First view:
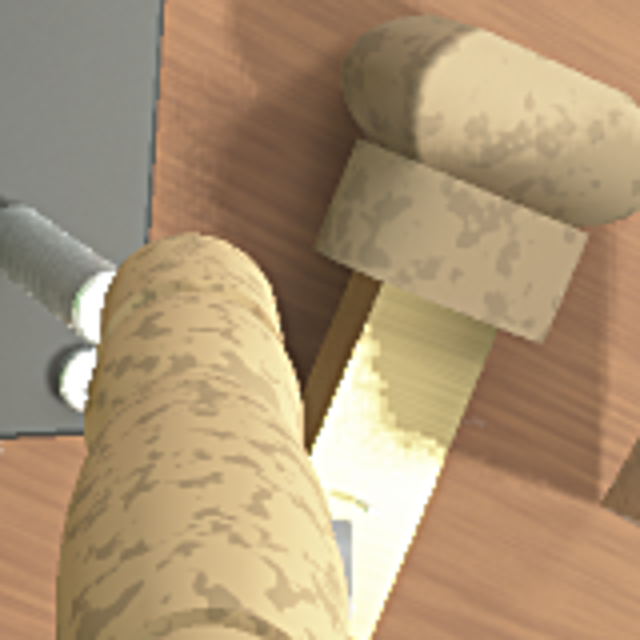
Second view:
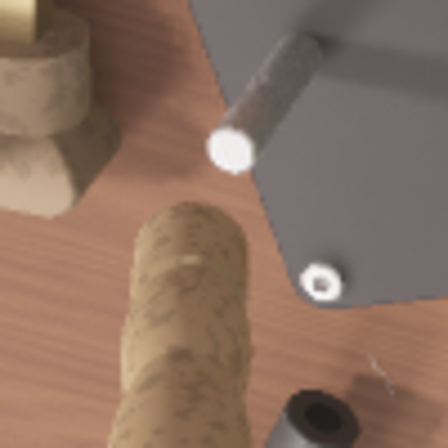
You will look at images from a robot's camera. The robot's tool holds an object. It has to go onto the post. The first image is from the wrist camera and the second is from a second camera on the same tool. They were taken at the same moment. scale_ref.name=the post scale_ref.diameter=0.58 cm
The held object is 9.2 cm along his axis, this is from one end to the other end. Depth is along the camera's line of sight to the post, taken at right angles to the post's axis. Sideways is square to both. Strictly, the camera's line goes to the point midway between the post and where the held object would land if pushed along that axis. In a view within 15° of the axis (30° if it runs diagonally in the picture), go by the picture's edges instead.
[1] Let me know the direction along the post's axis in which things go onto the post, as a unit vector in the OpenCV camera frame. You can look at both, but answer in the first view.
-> [-0.35, -0.15, 0.92]
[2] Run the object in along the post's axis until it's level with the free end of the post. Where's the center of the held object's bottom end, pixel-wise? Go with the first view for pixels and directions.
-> (110,266)
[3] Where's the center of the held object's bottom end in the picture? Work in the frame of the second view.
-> (192,251)
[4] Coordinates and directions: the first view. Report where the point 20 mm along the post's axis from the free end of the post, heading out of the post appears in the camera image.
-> (211,385)
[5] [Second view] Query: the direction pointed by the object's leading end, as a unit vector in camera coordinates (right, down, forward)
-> [-0.13, -0.42, 0.90]
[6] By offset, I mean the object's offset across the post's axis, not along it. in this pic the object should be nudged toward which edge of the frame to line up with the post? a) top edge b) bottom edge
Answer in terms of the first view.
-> b
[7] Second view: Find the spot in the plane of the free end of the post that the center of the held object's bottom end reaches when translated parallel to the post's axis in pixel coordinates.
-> (242,177)
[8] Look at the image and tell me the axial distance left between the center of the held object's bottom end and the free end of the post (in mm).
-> 15.8 mm
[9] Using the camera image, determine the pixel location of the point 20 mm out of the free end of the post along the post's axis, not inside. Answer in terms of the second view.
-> (165,245)
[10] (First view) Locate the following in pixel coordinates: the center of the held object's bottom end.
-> (188,319)
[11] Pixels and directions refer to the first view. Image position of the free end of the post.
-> (110,310)
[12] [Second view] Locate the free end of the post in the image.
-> (230,152)
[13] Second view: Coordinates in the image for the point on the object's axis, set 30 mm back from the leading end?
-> (184,393)
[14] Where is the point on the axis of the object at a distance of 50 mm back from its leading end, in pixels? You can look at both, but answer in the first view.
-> (201,592)
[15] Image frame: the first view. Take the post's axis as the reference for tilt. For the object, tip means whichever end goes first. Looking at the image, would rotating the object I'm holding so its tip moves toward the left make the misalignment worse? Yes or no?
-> No
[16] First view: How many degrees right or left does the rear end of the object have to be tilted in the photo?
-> 21° right.
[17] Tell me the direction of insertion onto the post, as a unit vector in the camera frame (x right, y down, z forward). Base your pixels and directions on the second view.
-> [0.22, -0.50, 0.84]
